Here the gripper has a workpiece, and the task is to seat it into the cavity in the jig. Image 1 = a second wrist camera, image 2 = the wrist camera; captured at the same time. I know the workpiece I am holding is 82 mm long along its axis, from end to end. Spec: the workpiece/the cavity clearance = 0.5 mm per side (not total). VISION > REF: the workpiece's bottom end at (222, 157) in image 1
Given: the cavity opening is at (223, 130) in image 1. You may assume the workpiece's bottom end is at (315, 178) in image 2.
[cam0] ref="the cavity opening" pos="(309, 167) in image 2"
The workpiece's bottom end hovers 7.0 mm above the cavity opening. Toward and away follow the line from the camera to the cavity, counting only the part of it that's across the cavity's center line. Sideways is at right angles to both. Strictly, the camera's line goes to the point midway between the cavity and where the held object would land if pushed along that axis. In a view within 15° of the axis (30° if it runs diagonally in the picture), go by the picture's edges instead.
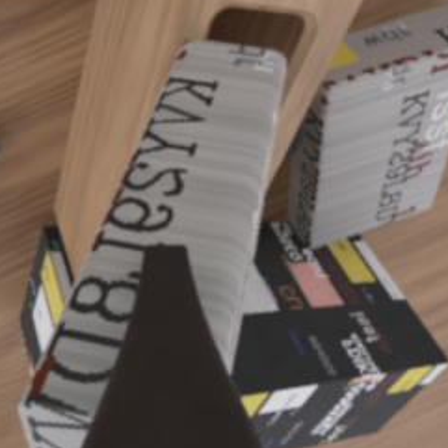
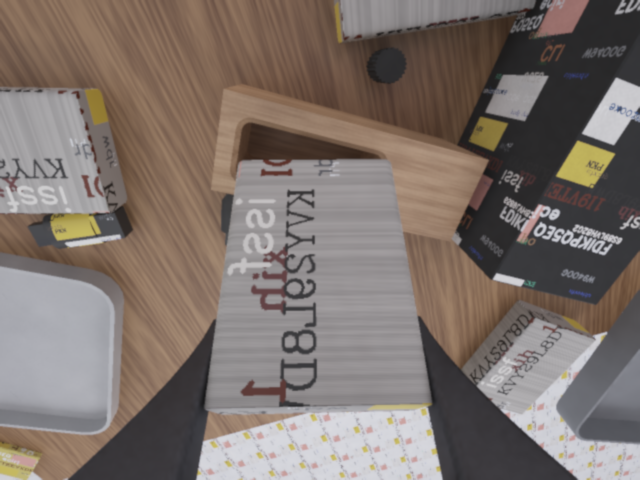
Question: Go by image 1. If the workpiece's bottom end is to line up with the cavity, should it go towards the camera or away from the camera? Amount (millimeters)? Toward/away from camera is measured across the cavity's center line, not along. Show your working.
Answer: Image 1: leading end at (222, 157), cavity at (223, 130)
Image 2: leading end at (315, 178), cavity at (309, 167)
Let g be the gap along the axis, d the offset away from image 1's camera, and s the offset to the right in image 1
s ≈ -3.4 mm
In image 1 it looks 5.2 mm out along the axis: 0.72 g + 0.69 d + 0.01 s = 5.2
In image 2 it looks 1.3 mm across the axis (right is positive): 0.94 d - 0.34 s = 1.3
Solving: g = 7.1 mm, d = 0.2 mm
Answer: Towards, 0.2 mm
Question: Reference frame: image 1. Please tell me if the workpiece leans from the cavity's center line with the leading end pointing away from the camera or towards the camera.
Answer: Away
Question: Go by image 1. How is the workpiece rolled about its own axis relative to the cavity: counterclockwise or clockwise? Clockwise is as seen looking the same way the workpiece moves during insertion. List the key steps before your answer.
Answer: Across its leading end, its midline runs from (176, 149) to (269, 165)
Matched to the cavity, that would run from (178, 140) to (266, 174)
So it's rolled about 15° counterclockwise
Answer: Counterclockwise
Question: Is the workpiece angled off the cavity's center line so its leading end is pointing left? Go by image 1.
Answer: No
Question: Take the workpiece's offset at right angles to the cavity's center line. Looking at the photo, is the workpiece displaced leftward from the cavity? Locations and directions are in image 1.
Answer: Yes
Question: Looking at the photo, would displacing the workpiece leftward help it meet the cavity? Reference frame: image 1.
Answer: No
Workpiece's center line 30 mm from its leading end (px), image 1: (195, 251)
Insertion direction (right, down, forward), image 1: [-0.32, -0.71, 0.63]
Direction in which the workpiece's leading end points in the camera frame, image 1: [0.23, -0.68, 0.69]
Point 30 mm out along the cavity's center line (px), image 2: (313, 190)
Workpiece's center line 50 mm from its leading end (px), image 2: (316, 297)
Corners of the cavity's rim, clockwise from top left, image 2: (242, 120), (385, 157), (368, 207), (233, 177)
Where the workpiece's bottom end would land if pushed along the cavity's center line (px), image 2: (314, 174)
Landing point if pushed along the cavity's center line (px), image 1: (211, 138)
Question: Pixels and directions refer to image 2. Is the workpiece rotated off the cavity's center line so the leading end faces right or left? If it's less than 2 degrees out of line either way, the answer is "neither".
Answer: Right
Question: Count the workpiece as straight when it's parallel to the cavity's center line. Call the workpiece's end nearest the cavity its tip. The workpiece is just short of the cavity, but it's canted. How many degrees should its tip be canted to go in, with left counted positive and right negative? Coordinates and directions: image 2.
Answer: +7°
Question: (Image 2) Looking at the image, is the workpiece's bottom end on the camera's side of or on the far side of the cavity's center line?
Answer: Far side
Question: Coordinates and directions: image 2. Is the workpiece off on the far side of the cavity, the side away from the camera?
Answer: Yes
